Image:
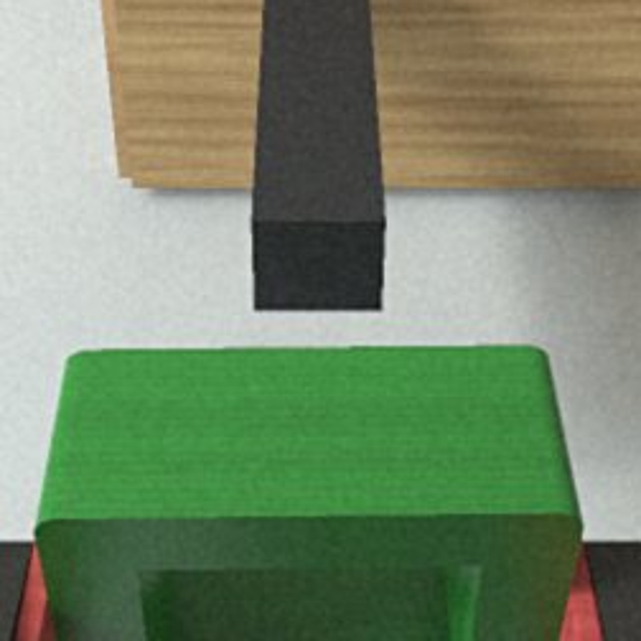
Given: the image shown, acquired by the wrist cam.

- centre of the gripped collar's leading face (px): (307, 481)
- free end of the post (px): (318, 268)
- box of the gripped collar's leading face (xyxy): [63, 341, 551, 598]
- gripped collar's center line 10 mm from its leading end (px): (309, 633)
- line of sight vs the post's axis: 52°
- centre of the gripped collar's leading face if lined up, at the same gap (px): (319, 453)
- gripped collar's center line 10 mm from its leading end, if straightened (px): (307, 631)
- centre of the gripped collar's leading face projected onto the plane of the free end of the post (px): (307, 295)
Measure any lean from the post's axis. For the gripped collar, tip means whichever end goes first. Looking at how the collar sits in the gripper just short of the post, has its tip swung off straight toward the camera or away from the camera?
Its tip has swung 2° toward the camera.
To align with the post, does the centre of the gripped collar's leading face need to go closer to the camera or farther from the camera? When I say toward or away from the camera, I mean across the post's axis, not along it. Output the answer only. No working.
closer
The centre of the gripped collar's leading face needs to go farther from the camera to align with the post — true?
no
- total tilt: 2°
